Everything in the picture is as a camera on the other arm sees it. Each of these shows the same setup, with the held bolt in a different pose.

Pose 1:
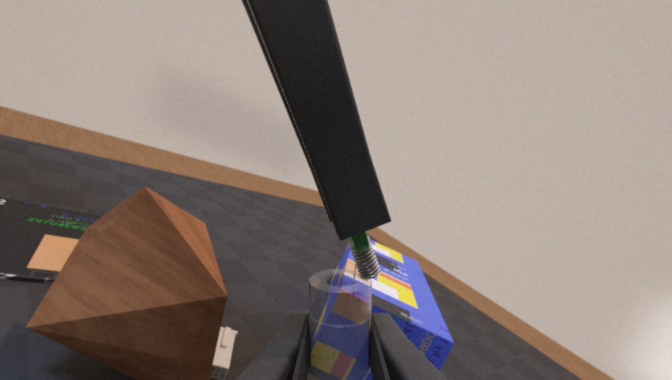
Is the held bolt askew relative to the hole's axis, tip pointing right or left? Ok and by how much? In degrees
Right, 20°
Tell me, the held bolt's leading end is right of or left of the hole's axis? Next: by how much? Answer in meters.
Right, 0.0080 m
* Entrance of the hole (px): (340, 279)
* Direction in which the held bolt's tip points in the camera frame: [0.34, 0.94, 0.10]
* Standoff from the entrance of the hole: 0.0011 m

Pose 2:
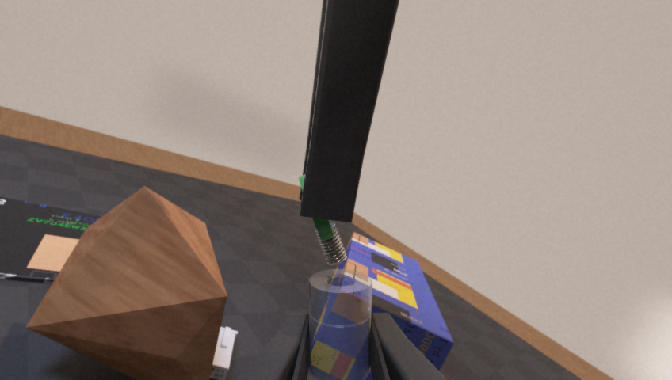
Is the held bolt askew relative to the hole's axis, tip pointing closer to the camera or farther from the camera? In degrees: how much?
Farther, 3°
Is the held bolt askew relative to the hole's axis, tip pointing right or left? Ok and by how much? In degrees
Right, 21°
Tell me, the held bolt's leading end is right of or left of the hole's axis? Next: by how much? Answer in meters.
Left, 0.0009 m
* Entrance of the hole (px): (340, 279)
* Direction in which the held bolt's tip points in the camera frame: [0.34, 0.93, 0.16]
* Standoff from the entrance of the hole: 0.0035 m

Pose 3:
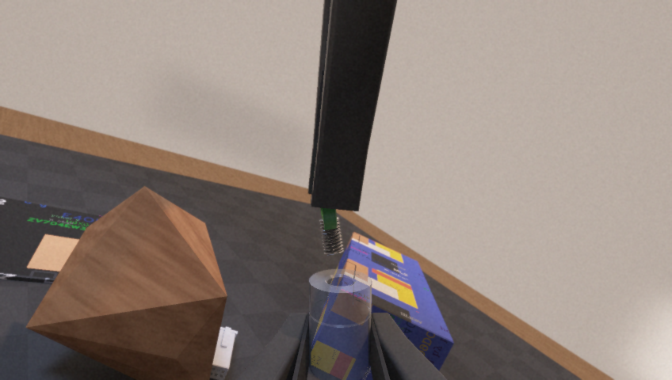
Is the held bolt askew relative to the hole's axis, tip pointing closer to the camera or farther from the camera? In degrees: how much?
Closer, 5°
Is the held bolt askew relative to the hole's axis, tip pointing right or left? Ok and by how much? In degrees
Right, 9°
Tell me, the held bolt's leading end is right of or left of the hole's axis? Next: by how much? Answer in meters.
Left, 0.0019 m
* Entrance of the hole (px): (340, 279)
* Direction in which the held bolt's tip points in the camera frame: [0.15, 0.99, 0.03]
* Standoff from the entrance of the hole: 0.0040 m

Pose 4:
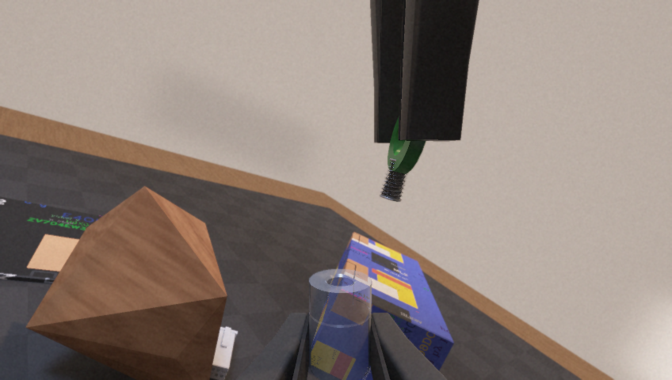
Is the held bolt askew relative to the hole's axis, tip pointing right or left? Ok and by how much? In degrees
Left, 14°
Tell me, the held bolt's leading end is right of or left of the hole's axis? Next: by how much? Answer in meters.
Right, 0.0124 m
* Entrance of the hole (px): (340, 279)
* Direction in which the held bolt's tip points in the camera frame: [-0.25, 0.96, 0.12]
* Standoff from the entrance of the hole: 0.0214 m
